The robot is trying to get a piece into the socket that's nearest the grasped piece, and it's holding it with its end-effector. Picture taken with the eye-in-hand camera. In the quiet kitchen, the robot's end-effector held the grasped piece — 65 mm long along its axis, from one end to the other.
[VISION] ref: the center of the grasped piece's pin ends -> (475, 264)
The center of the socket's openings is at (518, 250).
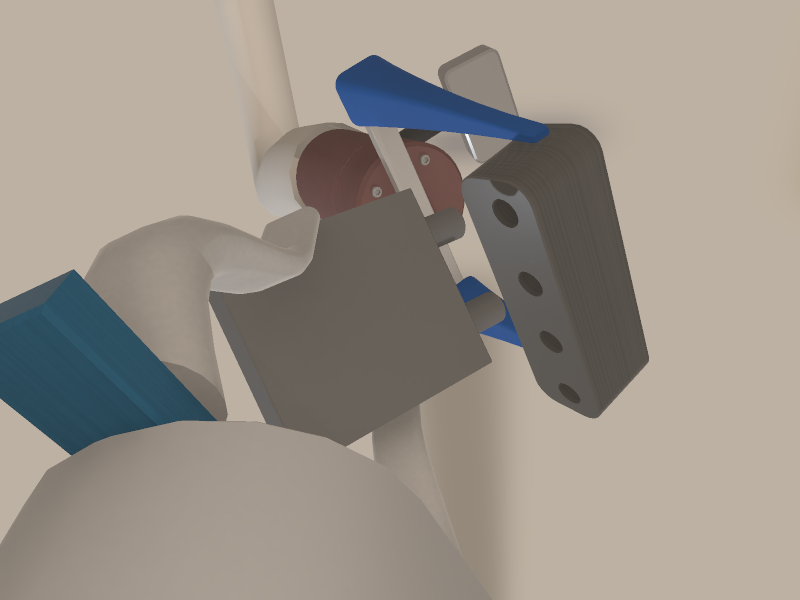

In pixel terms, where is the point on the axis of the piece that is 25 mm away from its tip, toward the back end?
(399, 299)
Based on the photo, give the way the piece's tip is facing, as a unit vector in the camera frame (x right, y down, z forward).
[0.81, -0.38, 0.44]
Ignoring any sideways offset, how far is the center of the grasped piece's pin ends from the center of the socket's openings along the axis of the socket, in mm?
14.0 mm
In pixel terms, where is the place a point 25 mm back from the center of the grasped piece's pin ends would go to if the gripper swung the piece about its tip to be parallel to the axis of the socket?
(407, 322)
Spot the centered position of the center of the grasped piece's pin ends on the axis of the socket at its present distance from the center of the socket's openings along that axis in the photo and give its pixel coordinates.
(483, 280)
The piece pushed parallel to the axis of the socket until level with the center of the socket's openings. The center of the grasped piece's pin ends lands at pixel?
(511, 233)
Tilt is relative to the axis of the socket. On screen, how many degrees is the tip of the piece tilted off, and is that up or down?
13°, down
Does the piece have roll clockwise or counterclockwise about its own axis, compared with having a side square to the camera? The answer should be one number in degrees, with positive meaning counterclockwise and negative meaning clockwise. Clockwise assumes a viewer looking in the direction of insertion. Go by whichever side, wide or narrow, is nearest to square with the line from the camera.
+1
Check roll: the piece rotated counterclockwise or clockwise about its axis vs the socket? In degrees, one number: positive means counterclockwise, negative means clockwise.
+29
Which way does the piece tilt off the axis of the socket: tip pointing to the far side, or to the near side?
Far side
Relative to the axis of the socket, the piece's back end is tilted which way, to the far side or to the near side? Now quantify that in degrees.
10° to the near side
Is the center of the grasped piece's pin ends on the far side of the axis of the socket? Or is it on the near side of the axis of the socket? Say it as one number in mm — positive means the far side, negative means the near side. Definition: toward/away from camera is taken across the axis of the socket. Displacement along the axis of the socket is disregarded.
-3.0
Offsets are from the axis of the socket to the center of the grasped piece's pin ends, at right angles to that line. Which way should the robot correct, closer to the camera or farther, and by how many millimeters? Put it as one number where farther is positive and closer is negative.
+3.0 mm
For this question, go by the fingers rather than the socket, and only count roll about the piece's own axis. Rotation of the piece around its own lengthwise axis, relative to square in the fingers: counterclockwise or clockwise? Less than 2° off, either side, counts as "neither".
Counterclockwise
